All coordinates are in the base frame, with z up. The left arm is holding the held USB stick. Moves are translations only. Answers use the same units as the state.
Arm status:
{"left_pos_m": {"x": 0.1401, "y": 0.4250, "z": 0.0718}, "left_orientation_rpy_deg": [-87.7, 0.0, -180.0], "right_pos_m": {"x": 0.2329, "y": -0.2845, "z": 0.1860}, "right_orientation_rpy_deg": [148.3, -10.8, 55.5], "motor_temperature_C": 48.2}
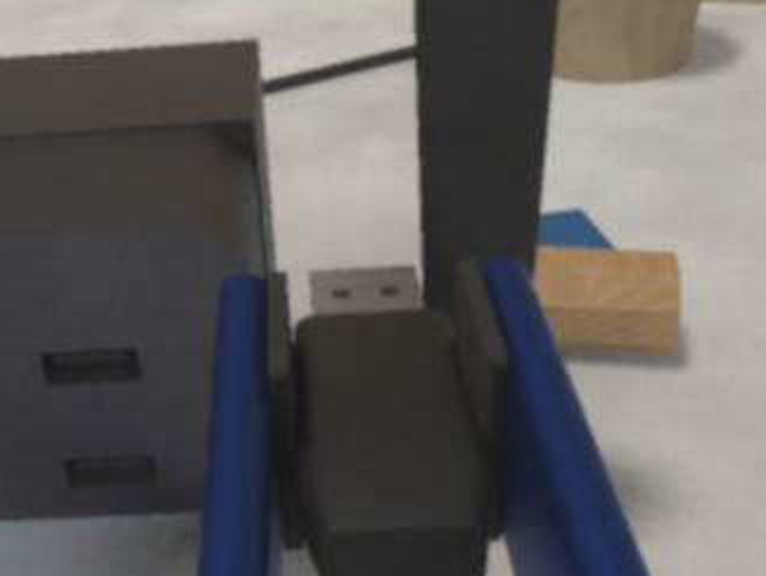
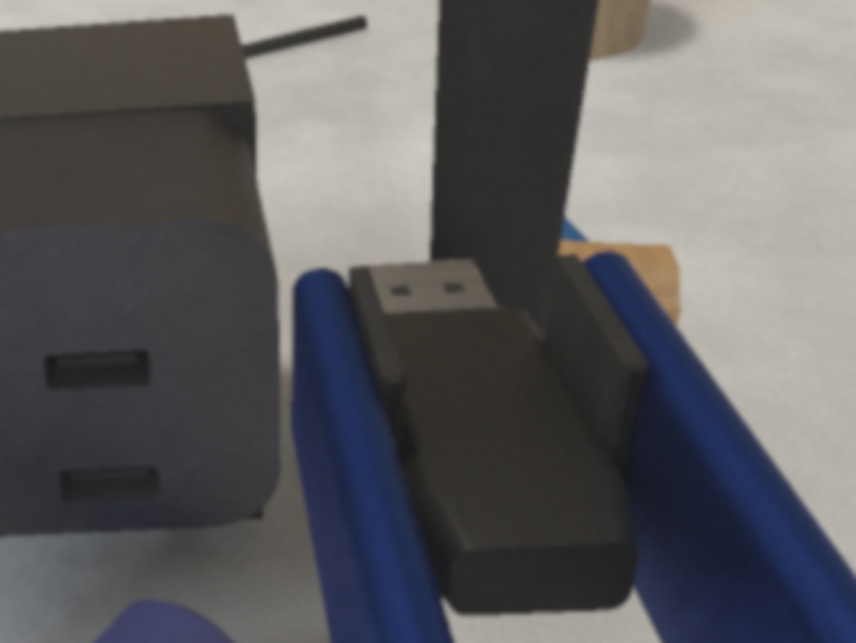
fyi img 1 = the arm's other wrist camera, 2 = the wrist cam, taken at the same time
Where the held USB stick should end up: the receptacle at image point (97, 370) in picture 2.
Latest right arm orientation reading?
[148.3, -10.8, 55.5]

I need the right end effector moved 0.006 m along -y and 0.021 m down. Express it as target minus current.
{"x": 0.0000, "y": -0.0060, "z": -0.0210}
